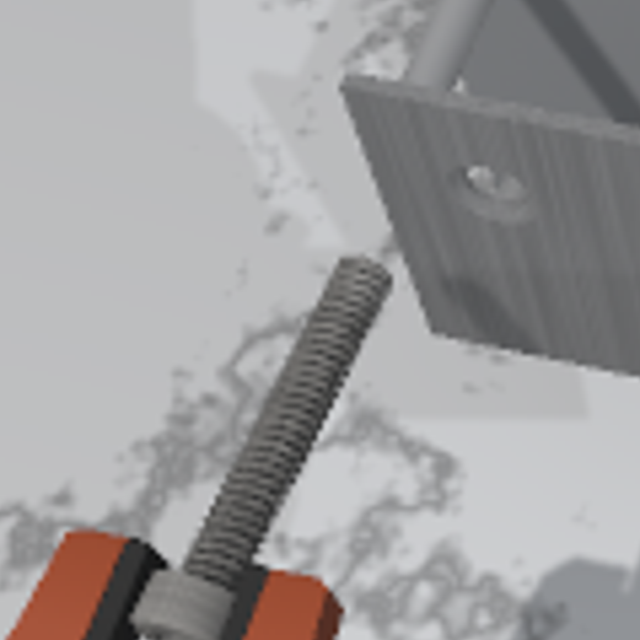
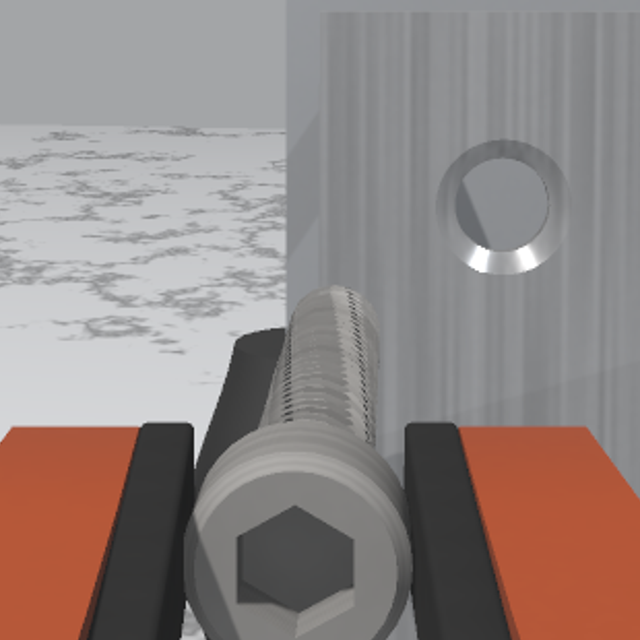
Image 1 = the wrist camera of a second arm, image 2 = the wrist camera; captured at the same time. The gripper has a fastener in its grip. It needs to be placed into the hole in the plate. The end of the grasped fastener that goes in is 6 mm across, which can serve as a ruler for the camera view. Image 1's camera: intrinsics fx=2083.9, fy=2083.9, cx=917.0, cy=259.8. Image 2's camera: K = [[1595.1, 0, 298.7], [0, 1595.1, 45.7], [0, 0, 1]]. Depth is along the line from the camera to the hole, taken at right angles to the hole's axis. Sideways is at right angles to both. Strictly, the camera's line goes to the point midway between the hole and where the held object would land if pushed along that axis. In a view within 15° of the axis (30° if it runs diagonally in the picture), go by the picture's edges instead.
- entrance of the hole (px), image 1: (493, 195)
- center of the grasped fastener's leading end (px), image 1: (367, 270)
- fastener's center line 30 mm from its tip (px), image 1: (233, 533)
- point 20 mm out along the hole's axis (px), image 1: (420, 366)
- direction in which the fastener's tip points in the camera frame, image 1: [0.27, -0.81, 0.52]
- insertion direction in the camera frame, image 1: [0.23, -0.82, 0.53]
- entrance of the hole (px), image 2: (503, 207)
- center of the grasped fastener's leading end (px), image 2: (334, 328)
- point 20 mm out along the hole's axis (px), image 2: (543, 262)
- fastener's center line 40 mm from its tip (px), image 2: (297, 559)
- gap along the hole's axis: 7 mm
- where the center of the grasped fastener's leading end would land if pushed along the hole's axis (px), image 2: (333, 303)
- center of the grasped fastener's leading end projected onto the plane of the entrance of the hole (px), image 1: (393, 211)

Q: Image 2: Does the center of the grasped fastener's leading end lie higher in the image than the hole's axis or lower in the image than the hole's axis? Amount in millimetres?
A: lower, 7 mm

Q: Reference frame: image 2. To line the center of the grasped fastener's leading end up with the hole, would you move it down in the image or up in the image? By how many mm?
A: up, 7 mm

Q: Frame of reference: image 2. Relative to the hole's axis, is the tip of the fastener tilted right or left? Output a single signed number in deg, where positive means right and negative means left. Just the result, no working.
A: +2.7

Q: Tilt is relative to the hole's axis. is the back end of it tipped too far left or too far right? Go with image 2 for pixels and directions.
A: left

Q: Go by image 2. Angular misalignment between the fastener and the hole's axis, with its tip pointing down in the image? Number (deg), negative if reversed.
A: 0.0

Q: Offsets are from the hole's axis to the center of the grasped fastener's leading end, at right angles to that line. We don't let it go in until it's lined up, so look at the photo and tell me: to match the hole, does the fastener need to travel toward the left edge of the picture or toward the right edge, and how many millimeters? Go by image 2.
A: Toward the right edge, 12 mm

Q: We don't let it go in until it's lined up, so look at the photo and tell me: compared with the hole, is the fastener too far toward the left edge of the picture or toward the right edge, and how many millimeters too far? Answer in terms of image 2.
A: Toward the left edge, 12 mm
